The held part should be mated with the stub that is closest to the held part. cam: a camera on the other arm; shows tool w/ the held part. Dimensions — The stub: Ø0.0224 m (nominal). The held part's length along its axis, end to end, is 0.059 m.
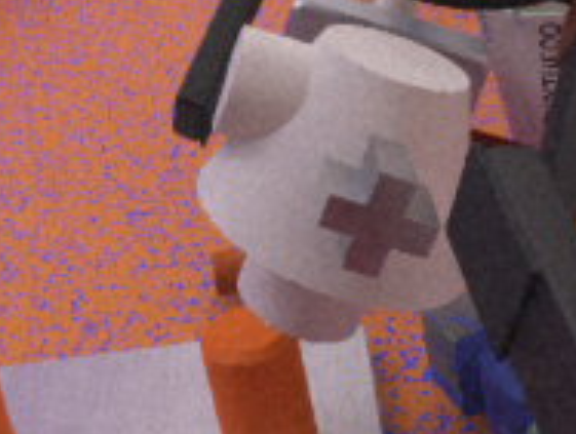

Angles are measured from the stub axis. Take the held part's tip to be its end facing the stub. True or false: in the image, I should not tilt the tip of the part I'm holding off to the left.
True
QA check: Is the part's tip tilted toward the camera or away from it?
The tip is tilted 5° away from the camera.
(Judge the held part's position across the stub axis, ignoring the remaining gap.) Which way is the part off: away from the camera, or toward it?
toward
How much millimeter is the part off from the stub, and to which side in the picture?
12.3 mm to the right
